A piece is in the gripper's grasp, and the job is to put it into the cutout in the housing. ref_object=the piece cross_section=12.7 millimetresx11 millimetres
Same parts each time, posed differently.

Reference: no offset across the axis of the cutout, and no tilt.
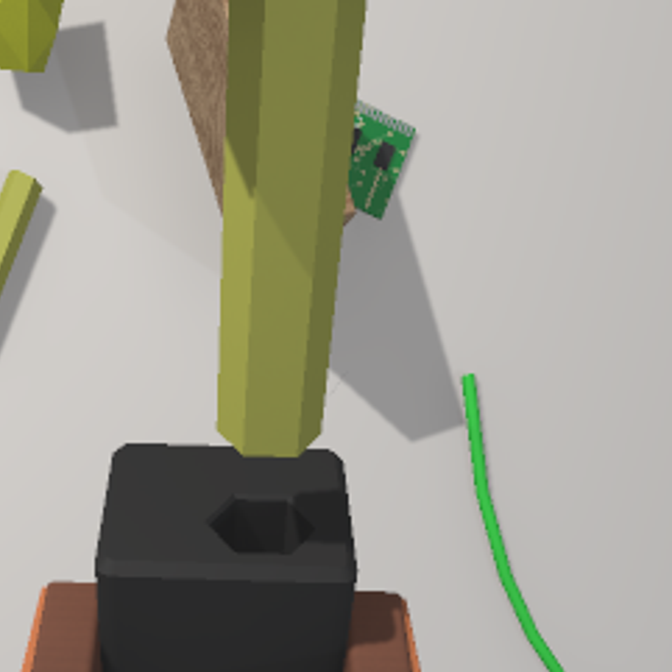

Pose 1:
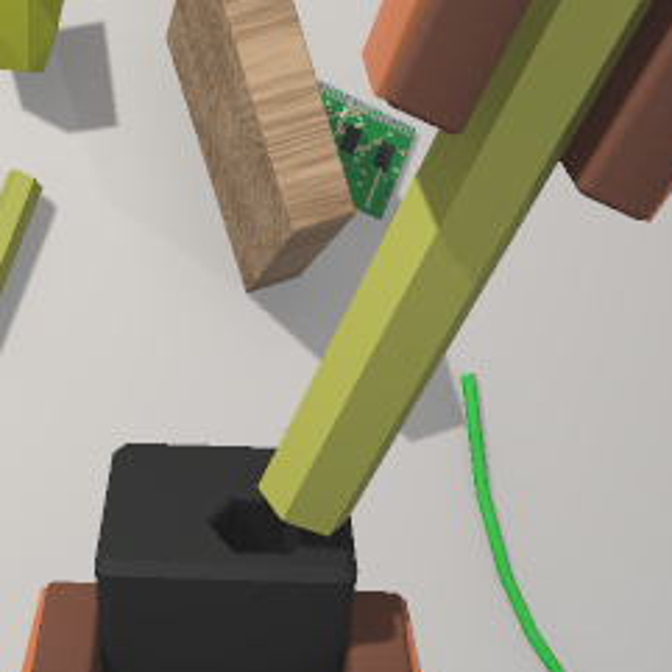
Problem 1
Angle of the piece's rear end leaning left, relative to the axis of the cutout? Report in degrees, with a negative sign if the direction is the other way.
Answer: -20
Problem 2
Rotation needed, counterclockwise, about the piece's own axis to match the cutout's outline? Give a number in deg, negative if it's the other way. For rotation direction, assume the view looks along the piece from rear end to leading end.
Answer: 0

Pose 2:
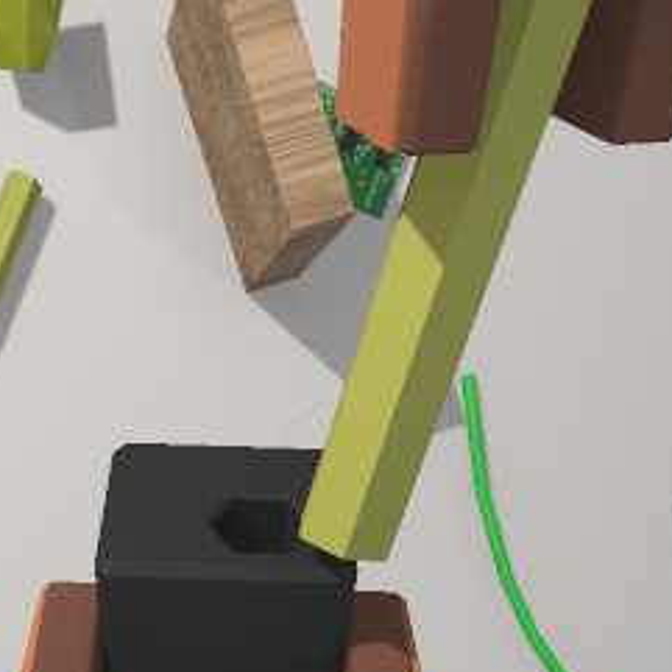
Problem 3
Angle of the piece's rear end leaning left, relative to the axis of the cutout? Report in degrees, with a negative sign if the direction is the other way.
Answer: -12
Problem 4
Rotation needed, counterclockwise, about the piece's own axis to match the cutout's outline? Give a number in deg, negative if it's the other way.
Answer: -23

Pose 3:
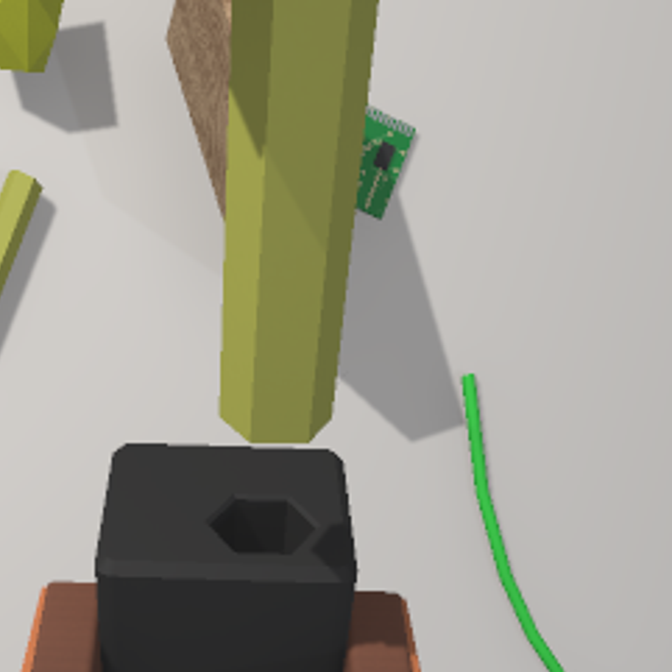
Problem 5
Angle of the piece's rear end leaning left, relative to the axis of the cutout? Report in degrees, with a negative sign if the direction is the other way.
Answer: 0
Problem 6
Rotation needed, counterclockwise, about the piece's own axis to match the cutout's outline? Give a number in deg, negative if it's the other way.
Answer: -2
